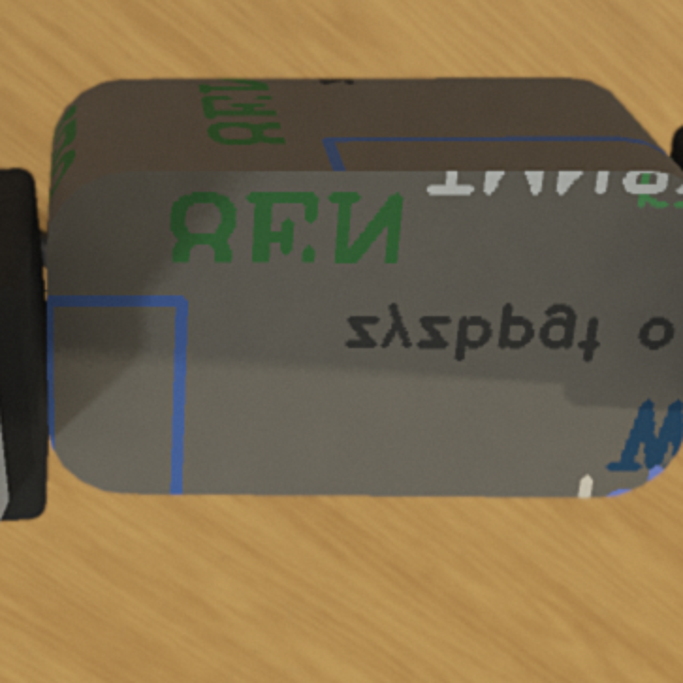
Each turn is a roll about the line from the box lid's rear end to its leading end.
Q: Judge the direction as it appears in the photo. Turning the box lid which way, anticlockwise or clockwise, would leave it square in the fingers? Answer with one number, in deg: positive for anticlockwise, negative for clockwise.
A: 4
